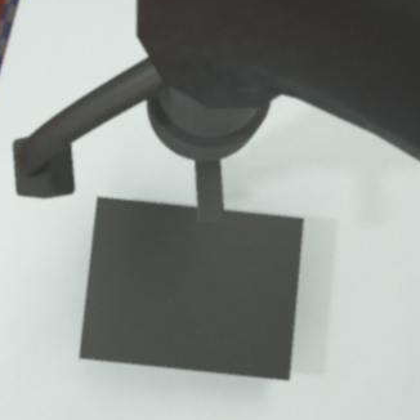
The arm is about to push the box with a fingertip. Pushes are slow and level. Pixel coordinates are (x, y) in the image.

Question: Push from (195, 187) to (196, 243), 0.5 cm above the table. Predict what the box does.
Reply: It slides along with almost no turn.
